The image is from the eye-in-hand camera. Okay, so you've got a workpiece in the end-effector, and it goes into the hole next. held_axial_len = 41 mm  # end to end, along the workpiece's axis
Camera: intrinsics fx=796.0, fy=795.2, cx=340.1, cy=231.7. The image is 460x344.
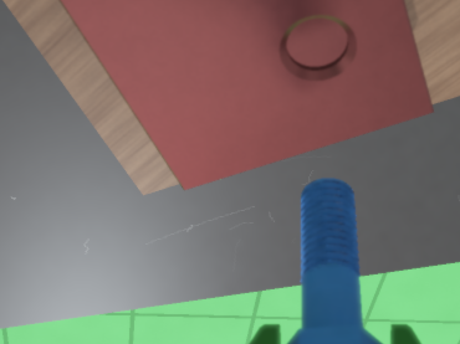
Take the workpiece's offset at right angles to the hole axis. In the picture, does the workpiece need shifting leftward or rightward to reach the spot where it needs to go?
It needs shifting rightward.
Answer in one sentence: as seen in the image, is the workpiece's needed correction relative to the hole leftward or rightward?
Its needed correction is rightward.
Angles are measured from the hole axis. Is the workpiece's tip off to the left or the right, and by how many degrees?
The right, 6°
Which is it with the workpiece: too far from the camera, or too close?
Too far from the camera, 17.2 mm.
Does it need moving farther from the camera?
No.
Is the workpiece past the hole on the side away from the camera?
Yes
